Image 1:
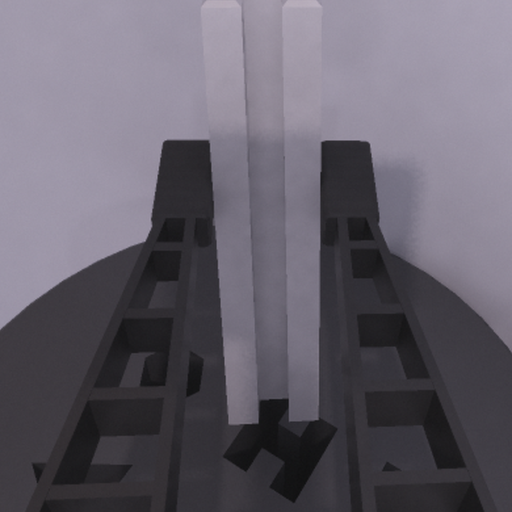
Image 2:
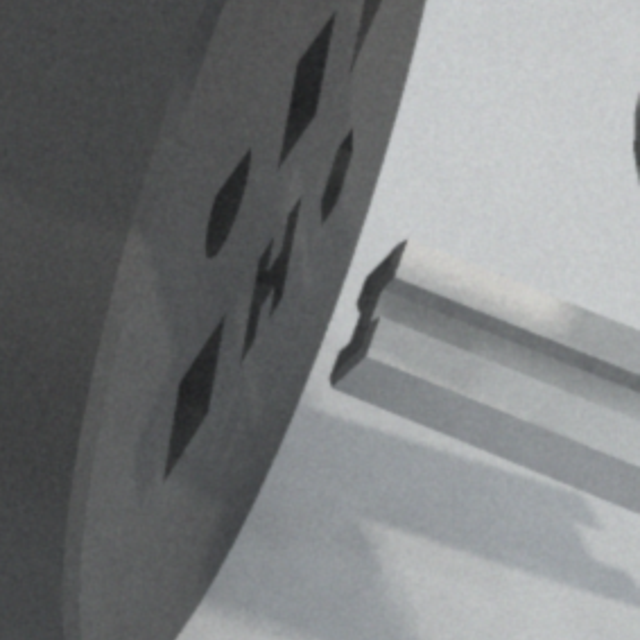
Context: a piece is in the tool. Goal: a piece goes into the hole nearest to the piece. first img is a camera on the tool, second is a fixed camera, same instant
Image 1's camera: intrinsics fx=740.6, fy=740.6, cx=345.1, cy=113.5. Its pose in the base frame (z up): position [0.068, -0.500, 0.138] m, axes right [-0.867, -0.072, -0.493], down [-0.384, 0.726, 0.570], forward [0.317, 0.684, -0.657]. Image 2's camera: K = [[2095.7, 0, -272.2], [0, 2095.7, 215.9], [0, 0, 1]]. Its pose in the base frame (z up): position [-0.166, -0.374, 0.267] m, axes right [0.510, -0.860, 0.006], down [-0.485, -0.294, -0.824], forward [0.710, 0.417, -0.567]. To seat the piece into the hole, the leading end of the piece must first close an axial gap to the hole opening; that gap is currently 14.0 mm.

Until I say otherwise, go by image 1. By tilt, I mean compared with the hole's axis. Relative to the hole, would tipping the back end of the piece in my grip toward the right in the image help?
Yes
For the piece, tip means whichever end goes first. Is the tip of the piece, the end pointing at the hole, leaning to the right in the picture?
Yes
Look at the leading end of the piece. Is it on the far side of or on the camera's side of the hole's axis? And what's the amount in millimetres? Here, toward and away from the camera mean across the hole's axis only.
far side, 7 mm
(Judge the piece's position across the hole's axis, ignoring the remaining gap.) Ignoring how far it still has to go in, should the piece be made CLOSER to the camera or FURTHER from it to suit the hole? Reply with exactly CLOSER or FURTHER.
CLOSER
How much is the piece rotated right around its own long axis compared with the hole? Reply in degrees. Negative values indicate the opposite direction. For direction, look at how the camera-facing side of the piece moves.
34
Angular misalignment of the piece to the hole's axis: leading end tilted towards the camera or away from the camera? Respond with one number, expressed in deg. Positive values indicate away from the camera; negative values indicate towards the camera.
-17
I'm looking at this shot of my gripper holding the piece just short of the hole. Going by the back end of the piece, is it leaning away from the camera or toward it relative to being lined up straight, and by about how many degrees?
Away from the camera, 17°
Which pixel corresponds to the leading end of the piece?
(274, 391)
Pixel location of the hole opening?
(281, 442)
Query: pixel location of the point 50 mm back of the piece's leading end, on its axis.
(269, 220)
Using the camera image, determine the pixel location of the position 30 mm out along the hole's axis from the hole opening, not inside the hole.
(283, 385)
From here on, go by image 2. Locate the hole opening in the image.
(271, 279)
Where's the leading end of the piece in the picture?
(362, 312)
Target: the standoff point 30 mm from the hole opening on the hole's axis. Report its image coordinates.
(460, 339)
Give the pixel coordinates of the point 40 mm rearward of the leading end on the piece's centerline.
(607, 411)
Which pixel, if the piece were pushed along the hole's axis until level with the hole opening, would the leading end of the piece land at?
(277, 285)
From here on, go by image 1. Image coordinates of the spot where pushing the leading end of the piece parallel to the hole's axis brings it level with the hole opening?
(273, 416)
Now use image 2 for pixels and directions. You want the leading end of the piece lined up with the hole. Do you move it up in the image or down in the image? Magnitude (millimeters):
up, 1 mm
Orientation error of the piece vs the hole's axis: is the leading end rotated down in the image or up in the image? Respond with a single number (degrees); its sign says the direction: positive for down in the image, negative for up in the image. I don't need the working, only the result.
-5
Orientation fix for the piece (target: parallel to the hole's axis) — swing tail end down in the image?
no
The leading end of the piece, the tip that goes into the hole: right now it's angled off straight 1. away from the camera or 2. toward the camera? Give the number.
2
